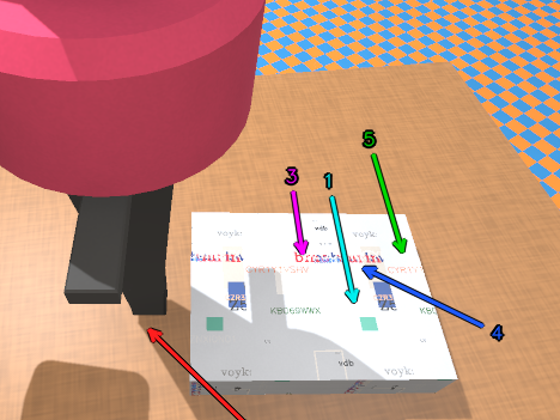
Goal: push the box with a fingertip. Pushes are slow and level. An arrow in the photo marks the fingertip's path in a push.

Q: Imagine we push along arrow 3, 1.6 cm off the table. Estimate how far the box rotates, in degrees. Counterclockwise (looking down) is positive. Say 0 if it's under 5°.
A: 0

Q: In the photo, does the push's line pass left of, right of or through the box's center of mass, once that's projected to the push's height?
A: Through it

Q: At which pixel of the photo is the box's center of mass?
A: (306, 297)

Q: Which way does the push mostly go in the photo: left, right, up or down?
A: down

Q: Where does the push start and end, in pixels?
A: From (293, 192) to (302, 252)
